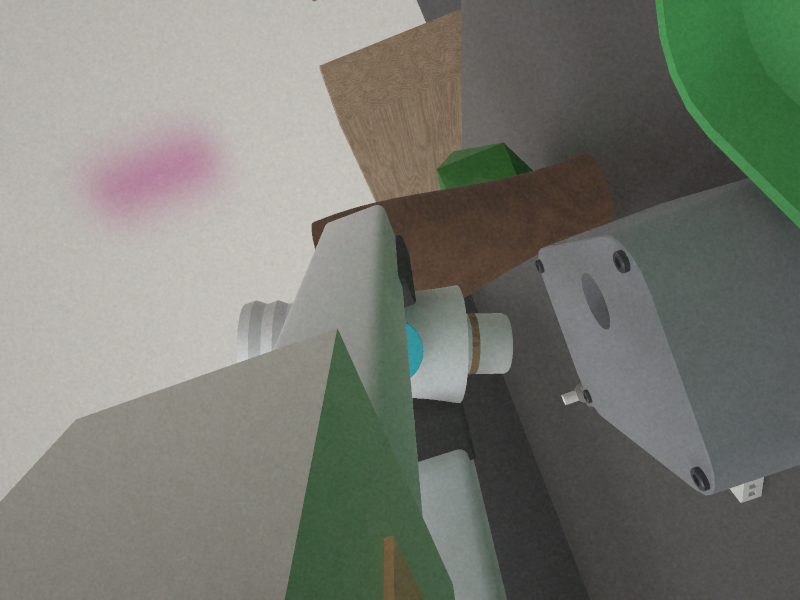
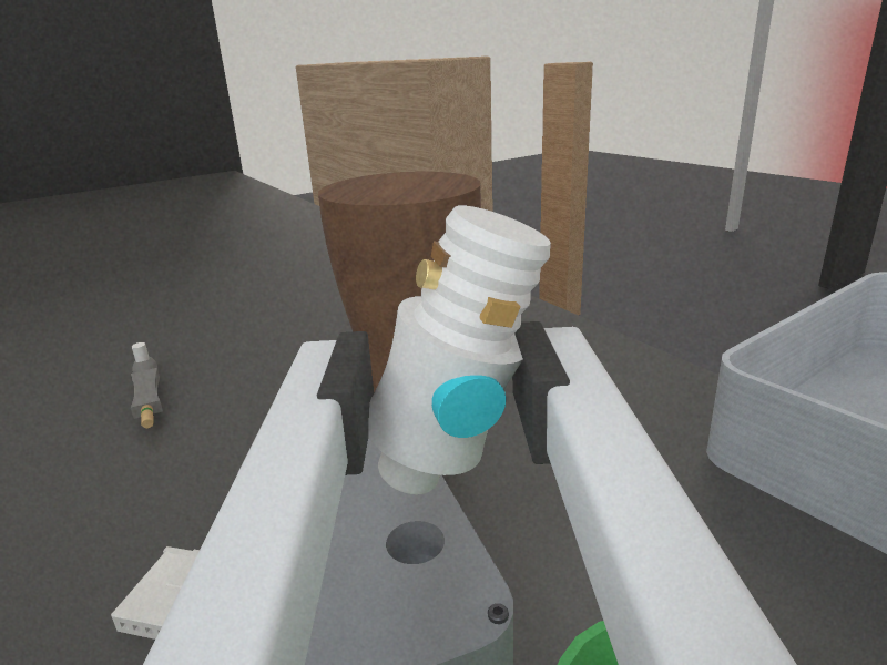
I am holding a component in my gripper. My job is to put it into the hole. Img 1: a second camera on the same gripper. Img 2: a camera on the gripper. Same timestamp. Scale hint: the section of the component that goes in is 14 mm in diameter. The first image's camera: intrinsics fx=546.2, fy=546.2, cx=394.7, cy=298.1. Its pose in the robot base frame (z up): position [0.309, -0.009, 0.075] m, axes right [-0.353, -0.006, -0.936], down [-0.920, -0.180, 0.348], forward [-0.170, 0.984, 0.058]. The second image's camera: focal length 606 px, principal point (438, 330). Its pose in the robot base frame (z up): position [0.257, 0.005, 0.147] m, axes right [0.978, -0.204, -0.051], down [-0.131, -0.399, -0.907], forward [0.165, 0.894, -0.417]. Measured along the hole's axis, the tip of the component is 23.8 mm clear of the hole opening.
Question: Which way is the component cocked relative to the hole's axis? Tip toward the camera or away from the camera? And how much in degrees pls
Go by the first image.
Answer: 10° away
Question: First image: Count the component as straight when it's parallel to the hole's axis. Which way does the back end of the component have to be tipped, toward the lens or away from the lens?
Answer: Away from the lens
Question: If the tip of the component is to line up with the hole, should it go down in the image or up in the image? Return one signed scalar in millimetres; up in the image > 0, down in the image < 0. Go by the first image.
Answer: +2.0
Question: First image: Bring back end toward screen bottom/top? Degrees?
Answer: Toward screen bottom, 19°
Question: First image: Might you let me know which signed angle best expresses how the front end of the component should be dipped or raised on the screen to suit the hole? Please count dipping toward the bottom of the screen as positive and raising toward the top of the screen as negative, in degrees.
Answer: -19°
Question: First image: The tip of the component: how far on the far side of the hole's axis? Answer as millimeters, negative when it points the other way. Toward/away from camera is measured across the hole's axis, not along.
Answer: -3.5
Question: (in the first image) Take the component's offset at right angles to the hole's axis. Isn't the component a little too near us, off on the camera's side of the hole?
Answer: Yes
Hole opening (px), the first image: (595, 301)
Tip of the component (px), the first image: (504, 343)
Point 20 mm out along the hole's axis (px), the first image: (515, 330)
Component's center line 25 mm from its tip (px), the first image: (398, 344)
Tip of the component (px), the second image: (407, 473)
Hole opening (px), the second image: (415, 541)
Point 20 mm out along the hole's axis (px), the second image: (409, 476)
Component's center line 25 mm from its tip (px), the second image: (443, 380)
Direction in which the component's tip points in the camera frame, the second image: [-0.32, 0.87, 0.39]
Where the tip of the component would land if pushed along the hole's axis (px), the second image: (414, 554)
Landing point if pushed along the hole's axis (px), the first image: (602, 307)
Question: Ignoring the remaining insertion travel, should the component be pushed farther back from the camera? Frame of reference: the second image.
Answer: Yes.
